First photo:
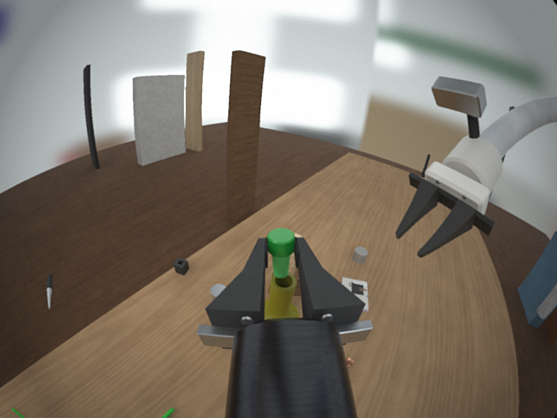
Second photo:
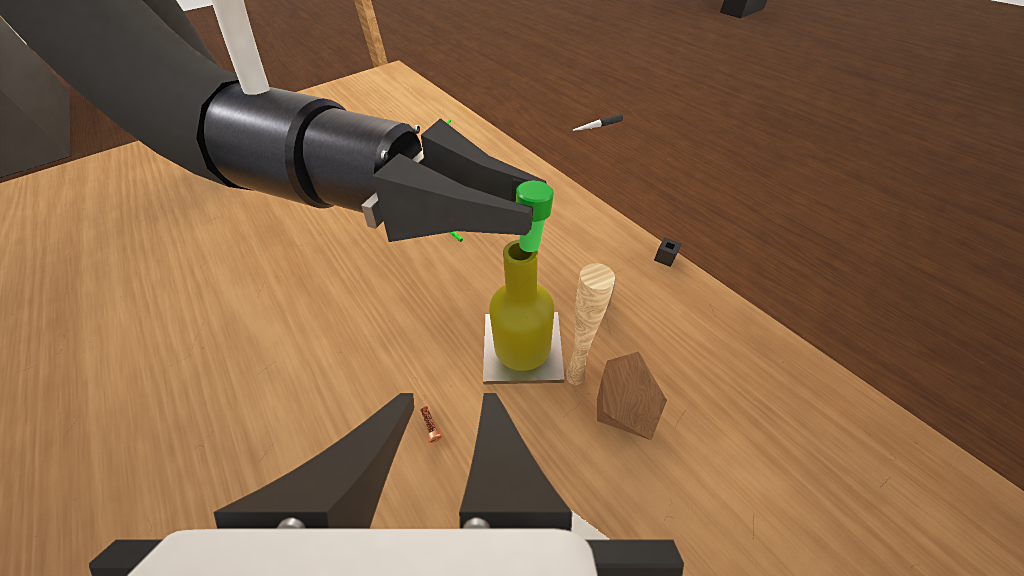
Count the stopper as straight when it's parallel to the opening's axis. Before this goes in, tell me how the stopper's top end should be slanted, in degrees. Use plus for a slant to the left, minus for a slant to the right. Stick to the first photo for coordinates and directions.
-6°

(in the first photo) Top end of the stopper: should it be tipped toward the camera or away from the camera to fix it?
toward

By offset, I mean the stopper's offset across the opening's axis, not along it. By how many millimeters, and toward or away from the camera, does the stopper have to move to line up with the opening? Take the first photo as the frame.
5 mm toward the camera.

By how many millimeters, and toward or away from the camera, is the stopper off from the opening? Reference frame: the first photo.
5 mm away from the camera.

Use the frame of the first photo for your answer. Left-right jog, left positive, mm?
-4 mm

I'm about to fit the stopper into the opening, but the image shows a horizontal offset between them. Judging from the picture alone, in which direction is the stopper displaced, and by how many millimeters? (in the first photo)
Left, 4 mm.
